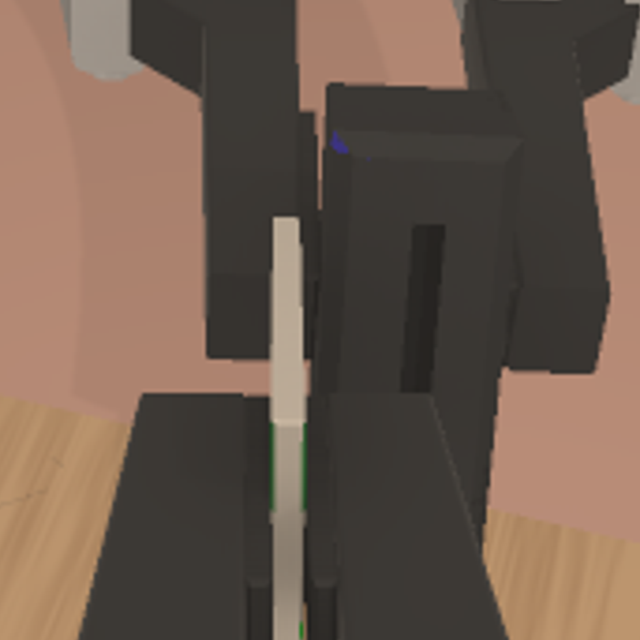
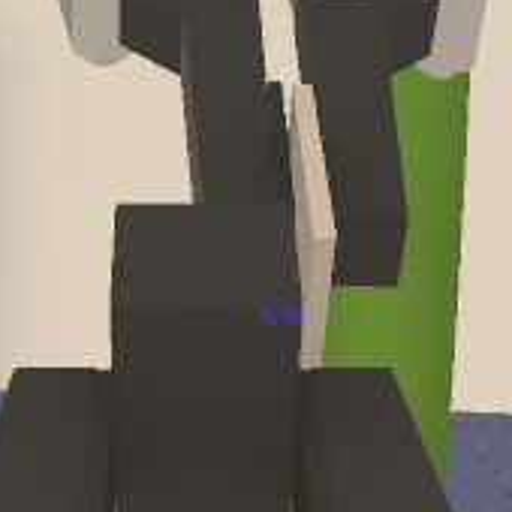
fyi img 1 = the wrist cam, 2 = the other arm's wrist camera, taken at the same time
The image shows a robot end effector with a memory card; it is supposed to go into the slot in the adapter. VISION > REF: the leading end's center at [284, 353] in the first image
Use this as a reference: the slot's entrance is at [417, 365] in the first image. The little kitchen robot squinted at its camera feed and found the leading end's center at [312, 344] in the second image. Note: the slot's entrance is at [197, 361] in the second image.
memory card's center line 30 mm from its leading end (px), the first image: [287, 563]
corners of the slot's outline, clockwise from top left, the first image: [413, 223], [445, 224], [421, 499], [390, 498]
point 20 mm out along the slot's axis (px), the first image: [439, 477]
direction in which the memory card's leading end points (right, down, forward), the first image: [0.00, -0.45, 0.90]
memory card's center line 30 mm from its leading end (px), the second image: [293, 189]
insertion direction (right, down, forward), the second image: [0.00, 0.62, -0.79]
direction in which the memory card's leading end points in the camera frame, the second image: [0.00, 0.55, -0.83]
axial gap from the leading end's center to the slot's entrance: 1 mm
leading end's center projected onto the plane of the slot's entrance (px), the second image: [313, 352]
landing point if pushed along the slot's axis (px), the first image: [284, 347]
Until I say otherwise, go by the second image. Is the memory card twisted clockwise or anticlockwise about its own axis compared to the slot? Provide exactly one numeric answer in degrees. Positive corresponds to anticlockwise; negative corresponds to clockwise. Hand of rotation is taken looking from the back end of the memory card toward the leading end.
2
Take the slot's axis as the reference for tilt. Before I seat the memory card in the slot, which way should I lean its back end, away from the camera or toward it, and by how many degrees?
Toward the camera, by 5 degrees.
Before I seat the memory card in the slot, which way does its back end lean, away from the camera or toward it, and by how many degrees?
Away from the camera, by 5 degrees.
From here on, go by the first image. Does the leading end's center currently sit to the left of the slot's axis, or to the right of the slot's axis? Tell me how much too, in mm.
left, 11 mm
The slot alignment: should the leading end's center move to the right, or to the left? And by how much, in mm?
right, 11 mm
